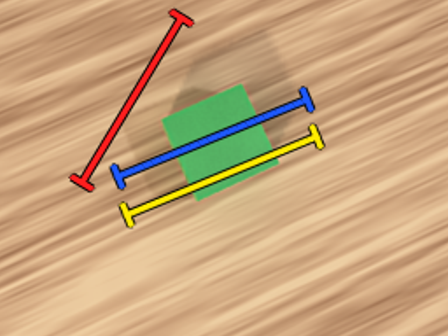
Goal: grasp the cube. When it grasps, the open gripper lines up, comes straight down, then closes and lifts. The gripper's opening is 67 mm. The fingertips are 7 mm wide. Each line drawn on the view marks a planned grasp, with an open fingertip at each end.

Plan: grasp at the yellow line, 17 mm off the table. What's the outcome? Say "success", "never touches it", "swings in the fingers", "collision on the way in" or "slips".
success
